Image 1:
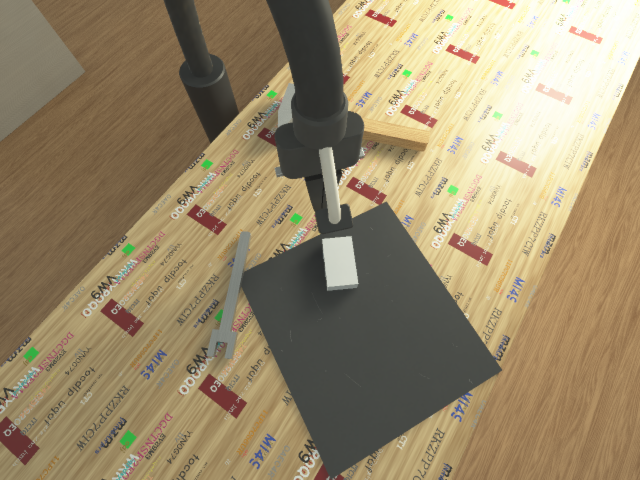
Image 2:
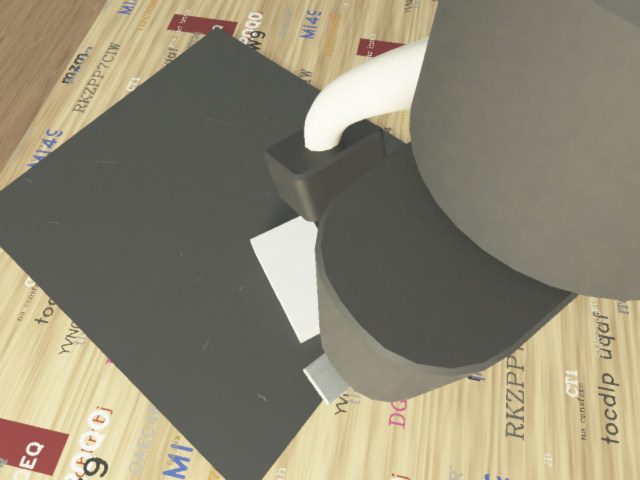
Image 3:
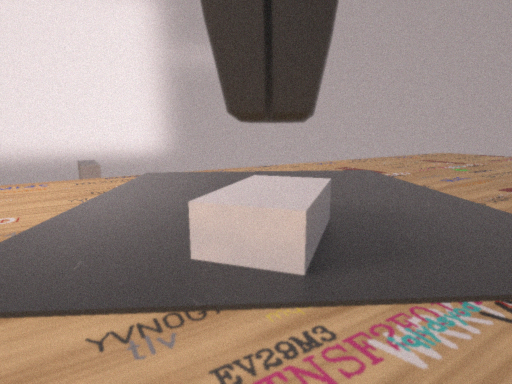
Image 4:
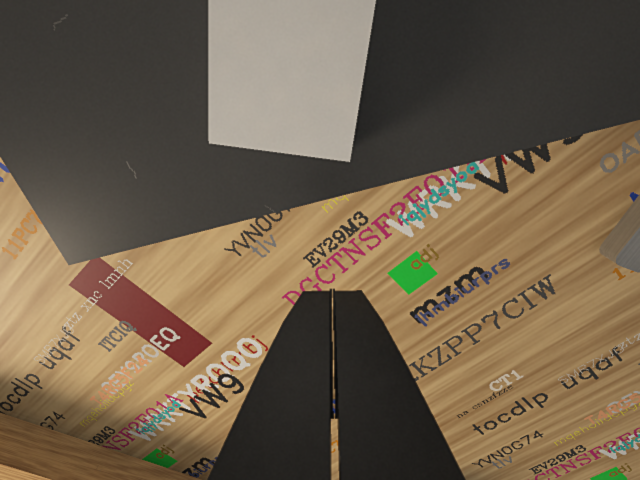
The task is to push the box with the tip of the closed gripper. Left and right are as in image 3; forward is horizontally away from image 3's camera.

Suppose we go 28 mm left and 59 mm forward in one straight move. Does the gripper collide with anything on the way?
No
